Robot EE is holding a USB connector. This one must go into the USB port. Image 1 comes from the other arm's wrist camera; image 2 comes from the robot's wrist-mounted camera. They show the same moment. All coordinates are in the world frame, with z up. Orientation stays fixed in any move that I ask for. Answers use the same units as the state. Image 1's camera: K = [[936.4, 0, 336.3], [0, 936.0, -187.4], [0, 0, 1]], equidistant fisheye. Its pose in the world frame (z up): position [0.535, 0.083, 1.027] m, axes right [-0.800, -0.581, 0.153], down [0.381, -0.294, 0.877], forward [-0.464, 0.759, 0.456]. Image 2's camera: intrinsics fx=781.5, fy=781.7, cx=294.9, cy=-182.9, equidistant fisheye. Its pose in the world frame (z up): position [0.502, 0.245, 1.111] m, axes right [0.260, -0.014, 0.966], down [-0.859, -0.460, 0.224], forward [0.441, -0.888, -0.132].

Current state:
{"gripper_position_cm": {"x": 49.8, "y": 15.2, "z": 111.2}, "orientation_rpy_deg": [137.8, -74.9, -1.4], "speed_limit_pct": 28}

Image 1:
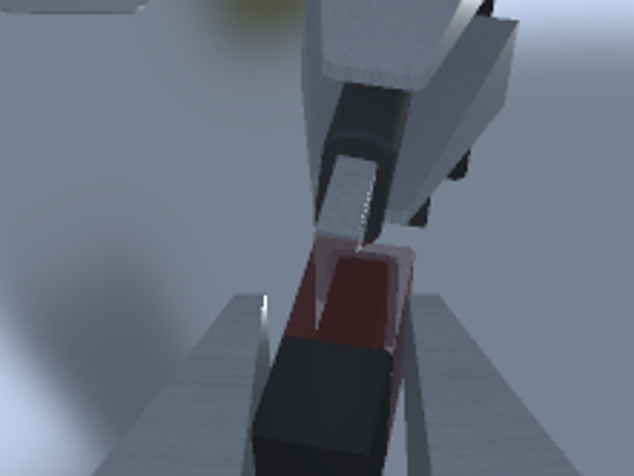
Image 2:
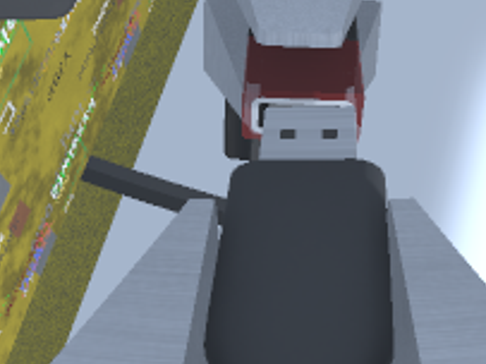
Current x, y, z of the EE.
{"x": 49.8, "y": 15.2, "z": 111.2}
